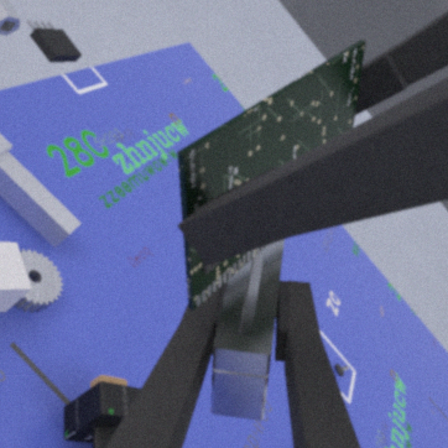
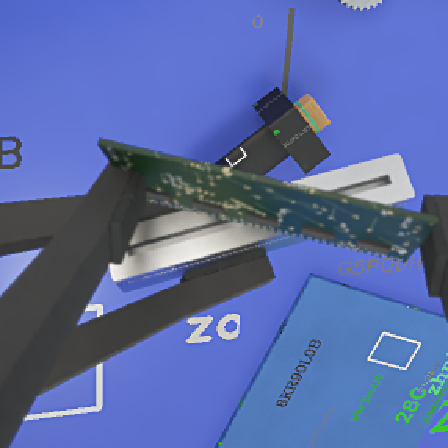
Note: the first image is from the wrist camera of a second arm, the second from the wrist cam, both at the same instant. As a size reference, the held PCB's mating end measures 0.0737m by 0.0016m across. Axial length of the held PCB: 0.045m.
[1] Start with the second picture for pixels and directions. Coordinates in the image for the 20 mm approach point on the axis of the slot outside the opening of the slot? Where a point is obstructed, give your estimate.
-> (269,195)

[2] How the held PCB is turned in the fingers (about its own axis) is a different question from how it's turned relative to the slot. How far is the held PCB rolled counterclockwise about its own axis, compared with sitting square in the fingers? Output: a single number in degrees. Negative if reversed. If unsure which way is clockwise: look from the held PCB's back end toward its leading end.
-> -8.1

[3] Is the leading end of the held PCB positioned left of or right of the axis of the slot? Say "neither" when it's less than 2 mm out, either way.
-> neither

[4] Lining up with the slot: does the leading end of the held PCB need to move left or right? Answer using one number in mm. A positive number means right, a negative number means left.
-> -1

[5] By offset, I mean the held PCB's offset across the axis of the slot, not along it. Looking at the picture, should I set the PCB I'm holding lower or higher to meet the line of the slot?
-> higher

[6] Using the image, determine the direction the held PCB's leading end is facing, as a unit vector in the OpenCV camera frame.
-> [0.00, 0.38, 0.93]

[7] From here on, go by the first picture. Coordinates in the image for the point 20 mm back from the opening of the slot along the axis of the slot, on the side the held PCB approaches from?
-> (266,181)

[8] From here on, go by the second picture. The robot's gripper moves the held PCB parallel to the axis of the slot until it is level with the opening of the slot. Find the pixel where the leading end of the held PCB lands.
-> (267,230)

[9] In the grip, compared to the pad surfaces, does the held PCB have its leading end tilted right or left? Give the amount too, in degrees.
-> right, 1.4 degrees

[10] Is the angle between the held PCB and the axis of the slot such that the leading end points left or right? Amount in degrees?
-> right, 5.7 degrees

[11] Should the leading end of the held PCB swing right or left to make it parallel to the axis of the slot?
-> left

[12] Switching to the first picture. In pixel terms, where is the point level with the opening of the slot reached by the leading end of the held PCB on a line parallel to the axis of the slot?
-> (277,244)

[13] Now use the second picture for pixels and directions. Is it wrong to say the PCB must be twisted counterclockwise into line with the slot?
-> No

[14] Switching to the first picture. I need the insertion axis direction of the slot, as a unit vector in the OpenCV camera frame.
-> [-0.07, 0.83, 0.55]

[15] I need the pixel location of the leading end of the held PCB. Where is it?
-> (278,232)

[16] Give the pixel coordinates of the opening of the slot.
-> (260,241)

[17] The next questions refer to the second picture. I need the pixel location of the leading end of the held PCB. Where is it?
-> (268,227)

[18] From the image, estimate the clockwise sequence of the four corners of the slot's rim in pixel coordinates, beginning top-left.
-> (127,245), (387,174), (391,184), (129,256)

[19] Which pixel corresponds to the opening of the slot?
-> (263,213)

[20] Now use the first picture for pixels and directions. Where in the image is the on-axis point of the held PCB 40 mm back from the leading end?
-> (286,106)

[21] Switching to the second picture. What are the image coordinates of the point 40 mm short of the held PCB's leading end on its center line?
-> (265,186)

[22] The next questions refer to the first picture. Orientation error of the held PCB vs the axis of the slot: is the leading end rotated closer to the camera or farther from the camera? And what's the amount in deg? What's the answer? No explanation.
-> farther, 5.3 degrees

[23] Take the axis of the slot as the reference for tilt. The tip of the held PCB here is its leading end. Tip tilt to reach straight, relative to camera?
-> 5.3° toward the camera.
